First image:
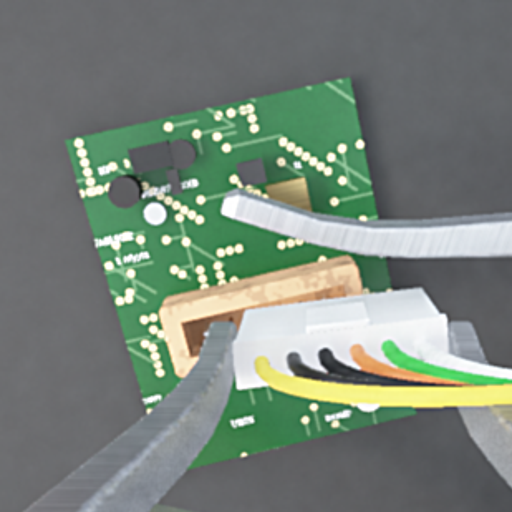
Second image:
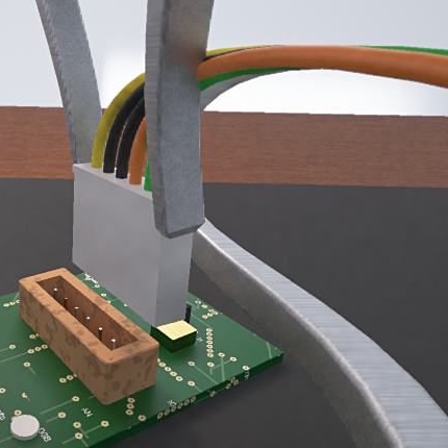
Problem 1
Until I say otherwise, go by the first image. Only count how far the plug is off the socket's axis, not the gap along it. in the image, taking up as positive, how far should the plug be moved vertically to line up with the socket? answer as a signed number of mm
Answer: -4.3 mm
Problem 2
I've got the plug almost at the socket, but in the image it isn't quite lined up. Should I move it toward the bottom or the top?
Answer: bottom
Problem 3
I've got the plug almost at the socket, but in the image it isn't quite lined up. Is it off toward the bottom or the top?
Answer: top
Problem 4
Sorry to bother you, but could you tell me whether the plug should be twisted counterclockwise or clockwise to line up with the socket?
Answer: Counterclockwise
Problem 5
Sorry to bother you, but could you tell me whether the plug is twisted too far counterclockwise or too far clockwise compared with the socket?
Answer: Clockwise
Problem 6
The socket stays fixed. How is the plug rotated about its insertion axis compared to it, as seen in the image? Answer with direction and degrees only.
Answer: clockwise 5 degrees
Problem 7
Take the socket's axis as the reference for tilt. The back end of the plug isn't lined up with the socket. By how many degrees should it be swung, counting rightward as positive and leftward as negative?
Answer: +4°
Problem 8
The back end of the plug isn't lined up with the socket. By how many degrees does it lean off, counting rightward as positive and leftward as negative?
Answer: -4°
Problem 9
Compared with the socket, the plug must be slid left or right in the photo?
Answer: Left
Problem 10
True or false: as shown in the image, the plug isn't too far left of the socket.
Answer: True
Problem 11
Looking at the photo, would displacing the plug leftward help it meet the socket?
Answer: Yes
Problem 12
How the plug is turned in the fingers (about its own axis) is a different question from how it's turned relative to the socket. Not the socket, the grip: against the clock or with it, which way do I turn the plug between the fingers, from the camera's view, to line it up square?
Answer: with
